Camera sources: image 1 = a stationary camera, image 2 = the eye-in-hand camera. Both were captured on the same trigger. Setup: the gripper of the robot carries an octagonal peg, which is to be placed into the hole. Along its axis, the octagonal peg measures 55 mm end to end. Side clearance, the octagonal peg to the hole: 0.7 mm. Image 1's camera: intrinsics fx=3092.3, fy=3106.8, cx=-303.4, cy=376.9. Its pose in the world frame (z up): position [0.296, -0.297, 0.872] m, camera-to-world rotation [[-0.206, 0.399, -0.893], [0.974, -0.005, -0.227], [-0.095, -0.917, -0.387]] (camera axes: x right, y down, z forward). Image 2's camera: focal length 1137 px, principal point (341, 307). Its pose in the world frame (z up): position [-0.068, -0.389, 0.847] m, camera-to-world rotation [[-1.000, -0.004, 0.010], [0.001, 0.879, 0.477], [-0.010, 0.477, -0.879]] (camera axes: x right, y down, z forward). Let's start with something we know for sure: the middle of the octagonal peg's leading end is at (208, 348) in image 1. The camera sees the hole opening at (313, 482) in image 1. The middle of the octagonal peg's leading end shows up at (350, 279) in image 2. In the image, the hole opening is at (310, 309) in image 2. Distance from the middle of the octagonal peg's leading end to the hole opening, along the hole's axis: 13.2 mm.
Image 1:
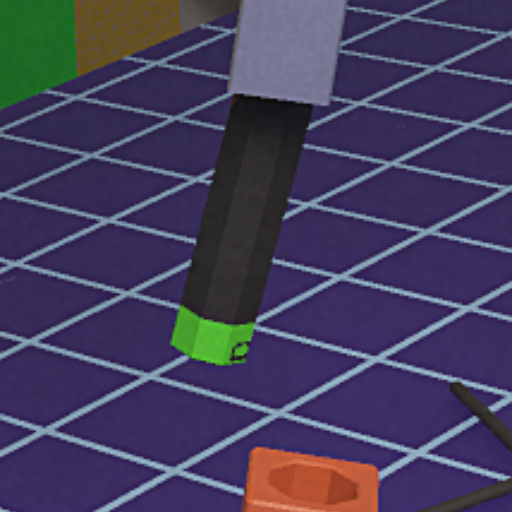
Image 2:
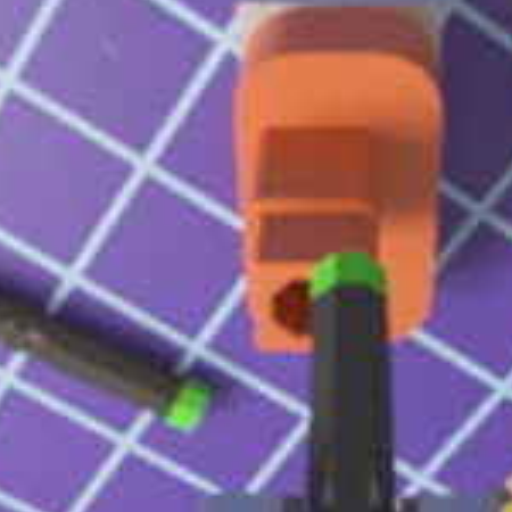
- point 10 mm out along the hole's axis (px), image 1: (326, 410)

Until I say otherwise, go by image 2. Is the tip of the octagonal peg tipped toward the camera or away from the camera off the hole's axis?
toward

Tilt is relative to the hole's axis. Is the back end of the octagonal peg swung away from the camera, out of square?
Yes
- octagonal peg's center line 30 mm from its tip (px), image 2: (350, 464)
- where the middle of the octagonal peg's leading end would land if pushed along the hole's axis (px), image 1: (193, 442)

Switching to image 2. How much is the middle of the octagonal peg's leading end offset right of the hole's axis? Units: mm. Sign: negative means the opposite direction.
5.4

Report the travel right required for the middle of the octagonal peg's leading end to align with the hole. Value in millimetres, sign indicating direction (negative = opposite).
-5.4
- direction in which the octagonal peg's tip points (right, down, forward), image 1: [-0.16, 0.89, 0.43]

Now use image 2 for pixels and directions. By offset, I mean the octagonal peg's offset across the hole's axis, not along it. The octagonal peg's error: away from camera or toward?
Toward the camera.

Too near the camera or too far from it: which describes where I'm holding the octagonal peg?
Too near the camera.
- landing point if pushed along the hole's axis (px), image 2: (350, 221)
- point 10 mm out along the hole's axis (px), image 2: (307, 354)
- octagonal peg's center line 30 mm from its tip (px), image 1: (266, 128)
